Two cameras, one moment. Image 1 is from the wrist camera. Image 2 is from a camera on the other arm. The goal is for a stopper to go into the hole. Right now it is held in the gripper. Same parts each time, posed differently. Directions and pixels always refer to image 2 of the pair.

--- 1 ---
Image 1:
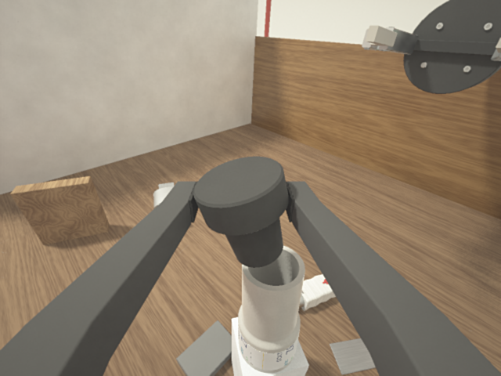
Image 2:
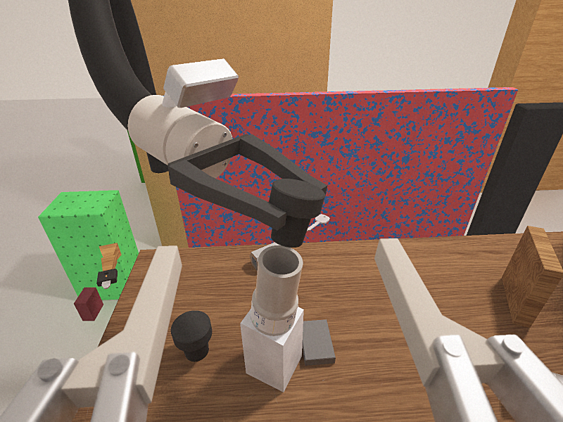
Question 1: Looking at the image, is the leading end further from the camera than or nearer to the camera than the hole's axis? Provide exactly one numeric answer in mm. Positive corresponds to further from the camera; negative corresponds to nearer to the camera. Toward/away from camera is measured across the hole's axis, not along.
+9.6

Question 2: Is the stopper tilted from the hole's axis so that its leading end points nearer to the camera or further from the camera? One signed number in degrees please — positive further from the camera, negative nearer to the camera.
-14

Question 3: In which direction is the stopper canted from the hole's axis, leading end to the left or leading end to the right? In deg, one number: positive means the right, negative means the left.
-5
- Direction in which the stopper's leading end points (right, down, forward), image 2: [-0.20, 0.90, 0.39]

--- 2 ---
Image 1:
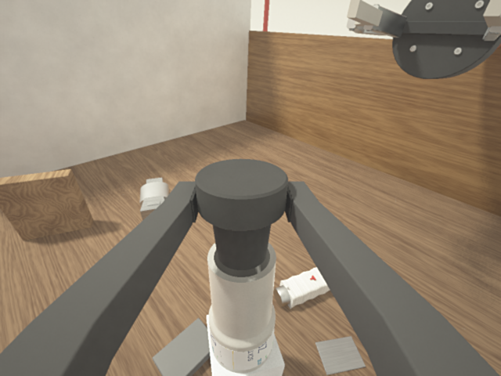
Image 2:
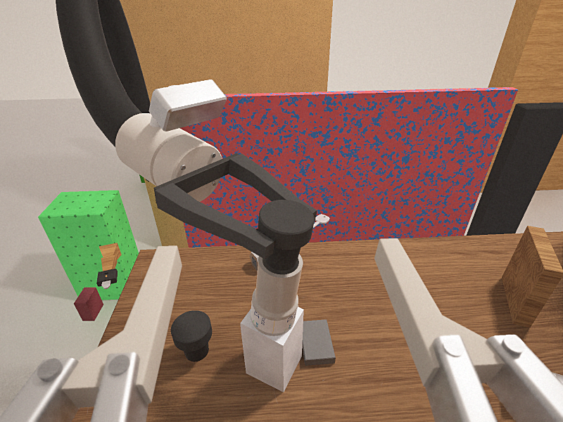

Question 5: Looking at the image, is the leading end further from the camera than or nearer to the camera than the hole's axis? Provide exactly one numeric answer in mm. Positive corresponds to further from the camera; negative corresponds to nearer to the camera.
0.0

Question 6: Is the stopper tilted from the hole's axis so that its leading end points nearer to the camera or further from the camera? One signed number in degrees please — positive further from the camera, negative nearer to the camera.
0

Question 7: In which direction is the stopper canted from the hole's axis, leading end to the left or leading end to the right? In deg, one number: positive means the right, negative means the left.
0
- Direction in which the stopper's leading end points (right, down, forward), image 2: [-0.10, 0.79, 0.60]
